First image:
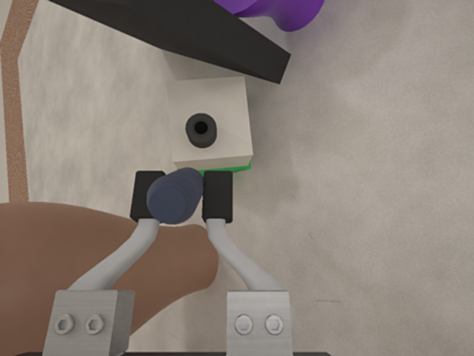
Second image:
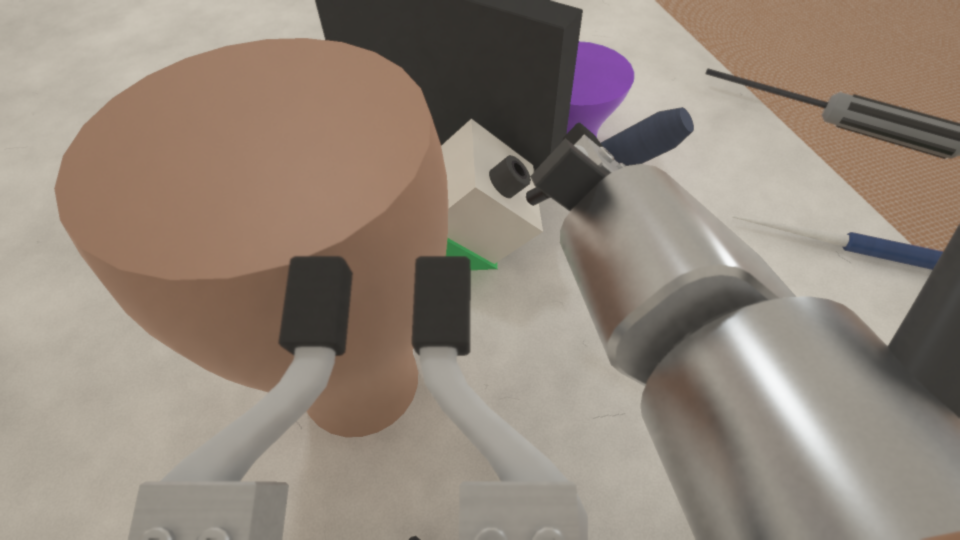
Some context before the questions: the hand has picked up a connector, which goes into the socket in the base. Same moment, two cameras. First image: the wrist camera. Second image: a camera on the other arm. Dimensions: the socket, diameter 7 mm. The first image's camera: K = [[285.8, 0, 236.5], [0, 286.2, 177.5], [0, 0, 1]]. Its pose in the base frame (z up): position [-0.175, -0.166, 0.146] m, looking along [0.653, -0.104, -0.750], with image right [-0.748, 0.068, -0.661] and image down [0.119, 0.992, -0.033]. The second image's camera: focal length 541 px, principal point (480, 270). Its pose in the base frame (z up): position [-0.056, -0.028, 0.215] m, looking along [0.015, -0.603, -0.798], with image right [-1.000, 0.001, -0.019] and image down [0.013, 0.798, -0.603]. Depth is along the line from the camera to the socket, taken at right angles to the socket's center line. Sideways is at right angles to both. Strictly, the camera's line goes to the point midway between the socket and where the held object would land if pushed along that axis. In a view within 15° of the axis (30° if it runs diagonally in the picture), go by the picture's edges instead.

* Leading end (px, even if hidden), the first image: (195, 177)
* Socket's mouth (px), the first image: (201, 127)
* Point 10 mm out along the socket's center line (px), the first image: (199, 121)
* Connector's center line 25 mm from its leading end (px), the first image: (189, 183)
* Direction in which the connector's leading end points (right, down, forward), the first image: [-0.05, -0.10, 0.99]
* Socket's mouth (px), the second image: (519, 169)
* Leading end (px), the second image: (529, 199)
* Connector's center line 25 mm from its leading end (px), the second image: (578, 174)
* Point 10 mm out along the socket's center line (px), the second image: (536, 156)
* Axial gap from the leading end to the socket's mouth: 6.5 mm
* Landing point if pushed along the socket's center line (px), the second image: (517, 207)
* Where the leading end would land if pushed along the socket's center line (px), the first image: (196, 179)

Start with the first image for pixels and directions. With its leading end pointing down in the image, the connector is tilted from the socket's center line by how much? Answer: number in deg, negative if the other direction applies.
-14

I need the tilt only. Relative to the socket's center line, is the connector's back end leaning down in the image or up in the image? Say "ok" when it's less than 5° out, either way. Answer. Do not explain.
Down

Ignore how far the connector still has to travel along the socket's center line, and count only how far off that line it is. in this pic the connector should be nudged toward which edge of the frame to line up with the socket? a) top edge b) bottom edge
a
